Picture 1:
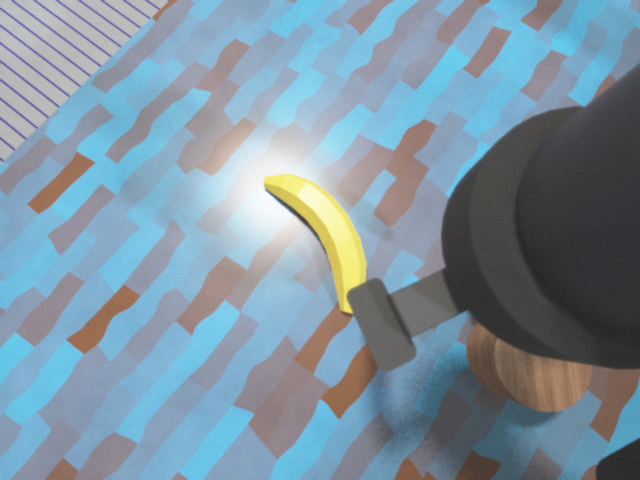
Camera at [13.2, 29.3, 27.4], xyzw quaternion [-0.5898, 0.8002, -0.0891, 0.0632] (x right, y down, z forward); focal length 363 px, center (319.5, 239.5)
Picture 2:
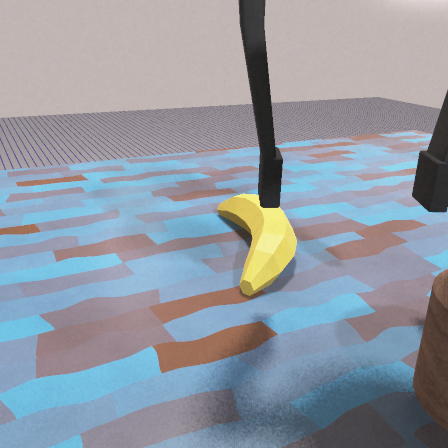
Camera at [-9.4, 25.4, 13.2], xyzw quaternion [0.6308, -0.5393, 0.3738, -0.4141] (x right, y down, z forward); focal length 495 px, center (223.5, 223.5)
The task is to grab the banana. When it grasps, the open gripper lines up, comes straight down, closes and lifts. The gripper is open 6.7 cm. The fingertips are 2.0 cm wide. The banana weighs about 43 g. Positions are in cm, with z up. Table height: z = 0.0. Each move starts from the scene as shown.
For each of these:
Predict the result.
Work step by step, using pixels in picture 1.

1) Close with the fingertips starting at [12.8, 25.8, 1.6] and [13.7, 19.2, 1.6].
Open fingertips: [367, 311] and [451, 271]
Their height above the table: 1.6 cm
Way in: clear.
Between the pads: nothing. They close 0.6 cm to the side of it.
Answer: The fingers miss it, and close on air.

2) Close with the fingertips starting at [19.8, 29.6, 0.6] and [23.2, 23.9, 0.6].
Open fingertips: [287, 237] and [346, 176]
Their height above the table: 0.6 cm
Way in: clear.
The fingers overlap it by 1.7 cm from their tips.
Width at the pads: 2.7 cm
Once gripped, the pads press on it about 5° from head-on.
Weight: about 43 g
Center of mass: [326, 228], 1.8 cm horizontally from the middle of where it's gripped
The pads can hold that.
Answer: It's held firmly, and lifts cleanly.

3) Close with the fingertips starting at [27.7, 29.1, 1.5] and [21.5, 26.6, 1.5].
Open fingertips: [265, 136] and [319, 201]
Their height above the table: 1.5 cm
Way in: a finger hits the banana at [325, 206].
Answer: A finger hits the banana on the way in.
